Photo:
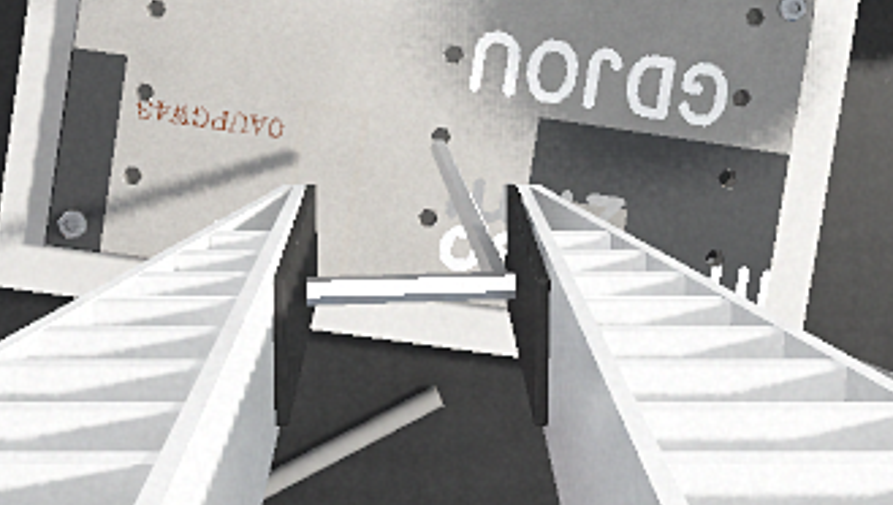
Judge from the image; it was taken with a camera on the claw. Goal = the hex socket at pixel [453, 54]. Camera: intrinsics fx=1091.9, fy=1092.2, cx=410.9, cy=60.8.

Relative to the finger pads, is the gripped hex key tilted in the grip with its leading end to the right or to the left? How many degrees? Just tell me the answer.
5° left

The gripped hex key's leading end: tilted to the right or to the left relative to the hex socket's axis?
Left

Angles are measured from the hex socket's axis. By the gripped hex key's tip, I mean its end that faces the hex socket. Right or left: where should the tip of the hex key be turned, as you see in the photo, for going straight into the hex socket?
right

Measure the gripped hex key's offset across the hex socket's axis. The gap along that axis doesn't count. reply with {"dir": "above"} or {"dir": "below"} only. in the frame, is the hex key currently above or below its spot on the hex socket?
{"dir": "below"}

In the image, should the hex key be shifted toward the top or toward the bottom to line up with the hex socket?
Toward the top

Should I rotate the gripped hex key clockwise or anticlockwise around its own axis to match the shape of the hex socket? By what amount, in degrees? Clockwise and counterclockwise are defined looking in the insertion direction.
Unclear from this view: probably between 20° clockwise and 18° anticlockwise. A closer look or another angle would help.

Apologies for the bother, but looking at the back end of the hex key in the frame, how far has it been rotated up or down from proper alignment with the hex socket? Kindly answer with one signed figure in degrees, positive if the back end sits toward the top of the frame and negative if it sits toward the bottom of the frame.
-7°

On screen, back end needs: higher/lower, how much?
Higher, 7°

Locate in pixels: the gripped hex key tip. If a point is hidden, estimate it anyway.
(438, 147)

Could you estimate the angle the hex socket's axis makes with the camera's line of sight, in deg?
6

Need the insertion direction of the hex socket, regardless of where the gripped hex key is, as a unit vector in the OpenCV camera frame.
[-0.05, -0.05, 1.00]

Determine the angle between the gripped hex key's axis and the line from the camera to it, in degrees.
16

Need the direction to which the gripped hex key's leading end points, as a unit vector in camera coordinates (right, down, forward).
[-0.09, -0.17, 0.98]

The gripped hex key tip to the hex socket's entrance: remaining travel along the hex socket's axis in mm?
Unclear when looking along the axis: probably 9 to 33 mm. A look from the side would settle it.

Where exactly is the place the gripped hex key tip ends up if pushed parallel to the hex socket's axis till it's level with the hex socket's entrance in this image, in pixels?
(429, 132)

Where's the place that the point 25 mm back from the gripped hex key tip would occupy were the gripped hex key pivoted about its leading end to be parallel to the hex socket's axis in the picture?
(450, 167)
